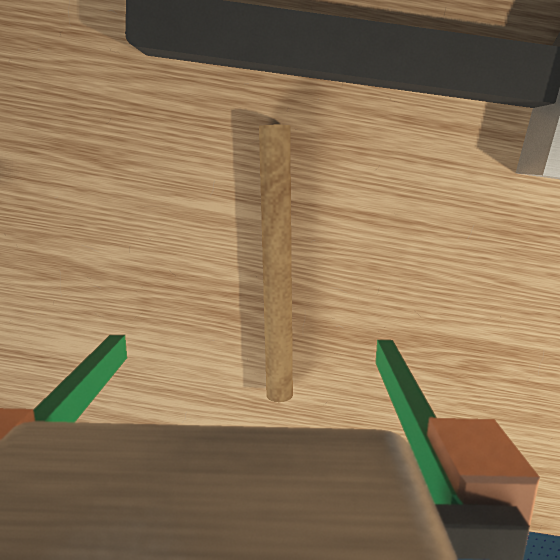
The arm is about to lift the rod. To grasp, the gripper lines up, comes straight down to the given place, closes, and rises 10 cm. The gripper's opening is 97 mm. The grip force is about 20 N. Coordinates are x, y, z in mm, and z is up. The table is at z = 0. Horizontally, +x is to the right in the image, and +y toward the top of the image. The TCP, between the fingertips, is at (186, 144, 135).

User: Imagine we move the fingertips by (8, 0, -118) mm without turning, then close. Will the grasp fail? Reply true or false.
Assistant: true

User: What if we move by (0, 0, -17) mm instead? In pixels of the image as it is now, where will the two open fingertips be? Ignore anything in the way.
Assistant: (141, 329) and (368, 333)

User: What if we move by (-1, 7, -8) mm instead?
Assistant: (130, 321) and (369, 325)
